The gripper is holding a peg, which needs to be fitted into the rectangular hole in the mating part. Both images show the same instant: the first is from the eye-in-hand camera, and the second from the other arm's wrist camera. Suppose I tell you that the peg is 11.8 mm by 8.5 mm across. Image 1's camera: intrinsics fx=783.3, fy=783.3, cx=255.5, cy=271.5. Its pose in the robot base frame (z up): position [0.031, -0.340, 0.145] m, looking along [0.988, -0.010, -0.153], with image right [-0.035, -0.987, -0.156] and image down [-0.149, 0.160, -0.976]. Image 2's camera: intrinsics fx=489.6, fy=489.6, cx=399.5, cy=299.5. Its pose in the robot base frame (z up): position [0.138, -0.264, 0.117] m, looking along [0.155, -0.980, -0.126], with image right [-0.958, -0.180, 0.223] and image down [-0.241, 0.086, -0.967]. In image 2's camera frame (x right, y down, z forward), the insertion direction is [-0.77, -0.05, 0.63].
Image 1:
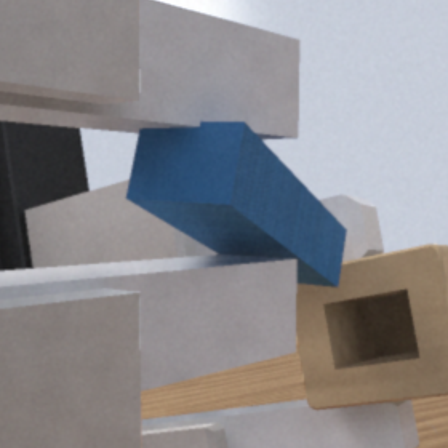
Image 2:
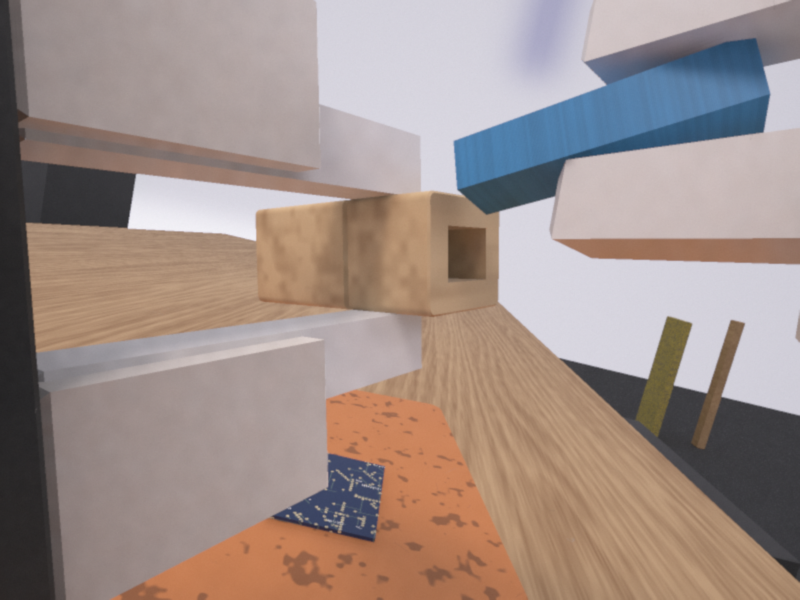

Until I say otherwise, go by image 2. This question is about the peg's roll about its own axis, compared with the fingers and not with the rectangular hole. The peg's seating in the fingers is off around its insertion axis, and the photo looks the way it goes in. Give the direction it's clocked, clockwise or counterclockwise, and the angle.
clockwise, 3°
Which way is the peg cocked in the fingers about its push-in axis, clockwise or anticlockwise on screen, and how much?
clockwise, 3°
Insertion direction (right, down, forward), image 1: [0.48, -0.01, 0.88]
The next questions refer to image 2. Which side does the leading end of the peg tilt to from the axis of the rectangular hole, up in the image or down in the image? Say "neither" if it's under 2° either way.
Down
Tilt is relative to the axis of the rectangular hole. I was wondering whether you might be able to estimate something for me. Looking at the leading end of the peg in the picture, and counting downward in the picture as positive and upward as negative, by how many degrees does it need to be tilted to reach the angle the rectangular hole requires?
-11°
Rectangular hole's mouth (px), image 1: [370, 330]
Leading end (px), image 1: [303, 255]
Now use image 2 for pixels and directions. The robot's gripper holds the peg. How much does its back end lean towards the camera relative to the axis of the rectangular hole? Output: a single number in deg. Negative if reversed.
-10
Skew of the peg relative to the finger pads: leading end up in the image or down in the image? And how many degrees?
18° down
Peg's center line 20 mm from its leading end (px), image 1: [254, 216]
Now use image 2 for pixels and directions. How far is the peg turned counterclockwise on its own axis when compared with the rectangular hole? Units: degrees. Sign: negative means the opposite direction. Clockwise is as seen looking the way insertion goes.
-15
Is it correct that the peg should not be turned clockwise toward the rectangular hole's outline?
Yes
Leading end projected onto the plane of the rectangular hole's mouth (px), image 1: [316, 255]
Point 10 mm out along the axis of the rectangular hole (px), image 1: [343, 335]
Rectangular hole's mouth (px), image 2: [468, 254]
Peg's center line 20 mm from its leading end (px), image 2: [596, 140]
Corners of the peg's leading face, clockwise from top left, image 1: [271, 224], [346, 229], [338, 287], [261, 280]
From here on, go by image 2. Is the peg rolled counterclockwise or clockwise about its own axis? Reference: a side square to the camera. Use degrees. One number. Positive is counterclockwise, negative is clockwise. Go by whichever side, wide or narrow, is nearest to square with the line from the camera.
-29
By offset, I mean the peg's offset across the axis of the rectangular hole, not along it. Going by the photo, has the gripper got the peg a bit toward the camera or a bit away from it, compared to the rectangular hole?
A bit toward the camera, 5.4 mm.
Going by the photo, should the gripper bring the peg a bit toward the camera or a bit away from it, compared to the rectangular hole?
A bit away from the camera, 5.4 mm.
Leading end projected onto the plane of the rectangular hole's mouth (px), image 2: [448, 182]
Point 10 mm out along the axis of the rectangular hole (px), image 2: [518, 253]
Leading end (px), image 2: [470, 179]
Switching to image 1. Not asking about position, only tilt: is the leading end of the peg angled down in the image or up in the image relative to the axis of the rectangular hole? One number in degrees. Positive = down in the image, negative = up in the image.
13
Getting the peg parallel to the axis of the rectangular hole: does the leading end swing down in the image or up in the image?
Up
